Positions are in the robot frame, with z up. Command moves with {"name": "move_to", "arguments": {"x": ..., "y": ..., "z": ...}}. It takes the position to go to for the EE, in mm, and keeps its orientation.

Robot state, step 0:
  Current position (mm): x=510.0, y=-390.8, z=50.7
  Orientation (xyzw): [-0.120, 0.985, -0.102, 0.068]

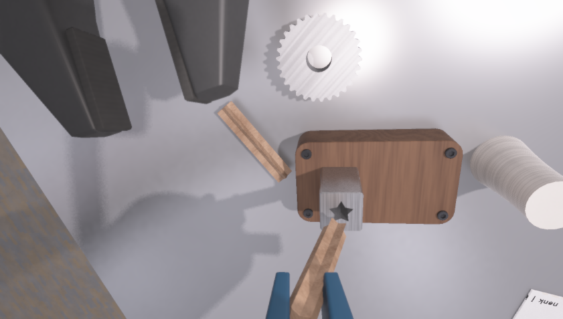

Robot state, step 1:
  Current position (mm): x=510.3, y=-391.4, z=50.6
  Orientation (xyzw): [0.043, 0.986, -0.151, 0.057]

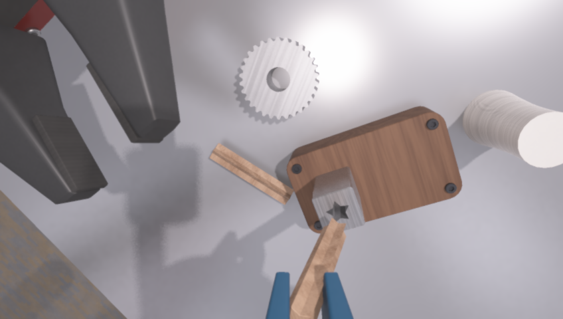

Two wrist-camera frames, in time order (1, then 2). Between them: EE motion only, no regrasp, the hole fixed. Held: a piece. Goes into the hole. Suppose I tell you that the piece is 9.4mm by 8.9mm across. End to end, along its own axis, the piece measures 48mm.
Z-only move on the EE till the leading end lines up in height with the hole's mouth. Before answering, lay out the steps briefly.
Now at x=510.3, y=-391.4, z=50.6
Move by x=0.0, y=0.0, z=-6.8
x: 510.3 + 0.0 = 510.3
y: -391.4 + 0.0 = -391.4
z: 50.6 - 6.8 = 43.8
Answer: {"name": "move_to", "arguments": {"x": 510.3, "y": -391.4, "z": 43.8}}
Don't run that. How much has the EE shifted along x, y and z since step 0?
x=0.3, y=-0.6, z=-0.1
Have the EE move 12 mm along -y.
{"name": "move_to", "arguments": {"x": 510.3, "y": -403.4, "z": 50.6}}
